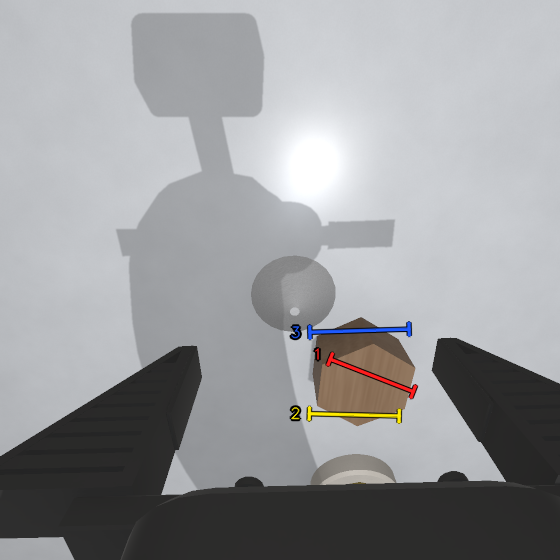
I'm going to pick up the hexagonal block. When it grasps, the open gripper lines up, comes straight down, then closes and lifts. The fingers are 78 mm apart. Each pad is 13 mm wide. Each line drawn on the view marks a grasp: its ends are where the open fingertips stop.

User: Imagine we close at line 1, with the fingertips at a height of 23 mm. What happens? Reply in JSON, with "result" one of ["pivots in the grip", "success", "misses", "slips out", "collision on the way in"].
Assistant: {"result": "collision on the way in"}
